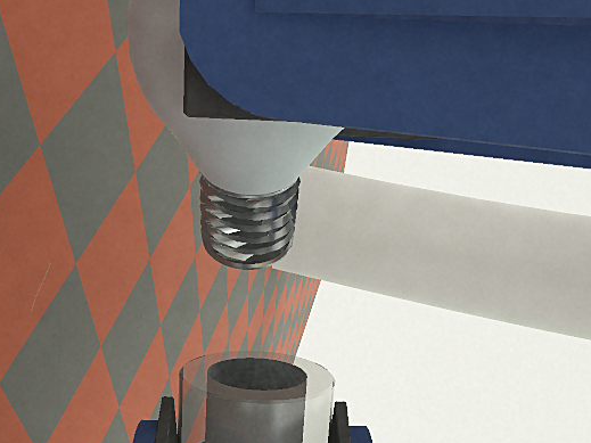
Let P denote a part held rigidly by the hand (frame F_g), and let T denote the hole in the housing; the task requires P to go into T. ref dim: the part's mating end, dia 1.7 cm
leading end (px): [247, 240]
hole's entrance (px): [257, 372]
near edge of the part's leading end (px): [245, 269]
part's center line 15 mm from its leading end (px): [250, 172]
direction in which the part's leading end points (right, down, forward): [-0.03, 0.66, 0.75]
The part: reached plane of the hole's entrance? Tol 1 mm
no
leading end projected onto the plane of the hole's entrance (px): [241, 365]
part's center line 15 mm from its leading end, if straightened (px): [251, 155]
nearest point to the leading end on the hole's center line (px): [264, 243]
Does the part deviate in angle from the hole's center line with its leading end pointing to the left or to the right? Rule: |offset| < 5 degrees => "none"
none
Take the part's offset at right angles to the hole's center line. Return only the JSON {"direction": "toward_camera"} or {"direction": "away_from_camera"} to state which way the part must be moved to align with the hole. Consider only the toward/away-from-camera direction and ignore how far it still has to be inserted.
{"direction": "toward_camera"}
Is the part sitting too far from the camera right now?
Yes
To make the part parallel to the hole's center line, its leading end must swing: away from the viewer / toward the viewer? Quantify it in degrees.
35 degrees toward
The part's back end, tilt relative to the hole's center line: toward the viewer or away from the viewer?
toward
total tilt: 35 degrees
